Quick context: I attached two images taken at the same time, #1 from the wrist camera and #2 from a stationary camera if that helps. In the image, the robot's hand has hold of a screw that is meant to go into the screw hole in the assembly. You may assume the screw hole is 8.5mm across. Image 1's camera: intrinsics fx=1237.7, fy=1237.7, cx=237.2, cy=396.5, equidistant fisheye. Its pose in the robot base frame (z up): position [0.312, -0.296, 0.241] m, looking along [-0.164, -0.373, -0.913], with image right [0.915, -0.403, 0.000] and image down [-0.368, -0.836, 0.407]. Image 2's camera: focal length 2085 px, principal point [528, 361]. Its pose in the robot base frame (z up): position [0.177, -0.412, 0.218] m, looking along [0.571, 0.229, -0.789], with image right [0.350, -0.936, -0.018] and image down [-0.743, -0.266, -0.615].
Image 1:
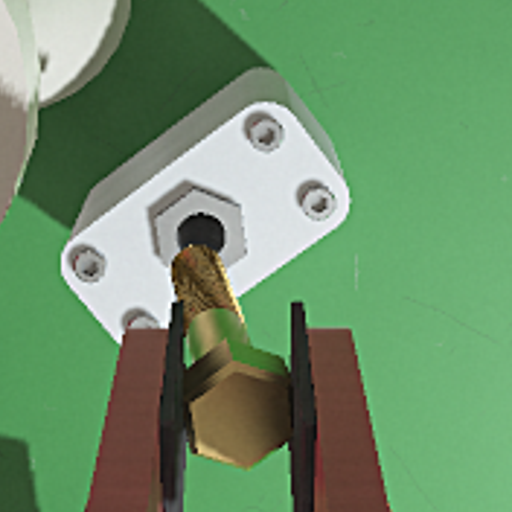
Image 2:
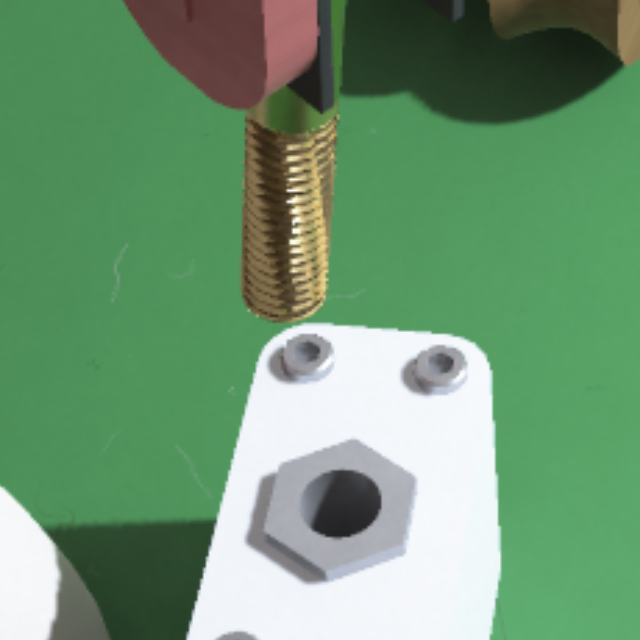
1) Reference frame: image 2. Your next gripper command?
Swing the screw's back end 8° to the left, pivoting on its tip. Move the screw 2 mm to the right and 3 mm nearer to the camera. Then push it straight in.
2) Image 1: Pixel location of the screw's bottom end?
[196, 269]
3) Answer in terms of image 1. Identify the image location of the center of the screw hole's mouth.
[201, 236]
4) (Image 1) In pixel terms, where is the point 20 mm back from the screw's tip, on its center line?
[213, 324]
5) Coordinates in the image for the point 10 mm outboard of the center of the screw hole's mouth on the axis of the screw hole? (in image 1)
[199, 254]
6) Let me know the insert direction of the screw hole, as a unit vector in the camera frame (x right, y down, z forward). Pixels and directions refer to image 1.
[0.00, -0.41, 0.91]
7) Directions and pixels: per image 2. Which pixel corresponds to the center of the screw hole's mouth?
[340, 503]
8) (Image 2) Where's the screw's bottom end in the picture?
[283, 294]
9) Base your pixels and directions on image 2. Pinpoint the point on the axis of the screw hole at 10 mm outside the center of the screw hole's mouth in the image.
[331, 446]
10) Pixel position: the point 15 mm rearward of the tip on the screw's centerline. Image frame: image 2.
[288, 176]
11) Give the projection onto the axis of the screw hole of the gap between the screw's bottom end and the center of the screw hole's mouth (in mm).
30
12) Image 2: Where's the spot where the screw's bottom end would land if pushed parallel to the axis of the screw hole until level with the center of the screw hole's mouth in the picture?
[315, 479]
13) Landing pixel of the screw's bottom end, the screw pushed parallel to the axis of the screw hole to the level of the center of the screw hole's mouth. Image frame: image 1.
[202, 213]
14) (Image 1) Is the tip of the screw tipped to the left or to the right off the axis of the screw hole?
left
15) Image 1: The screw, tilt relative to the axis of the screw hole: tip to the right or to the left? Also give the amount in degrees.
8° left
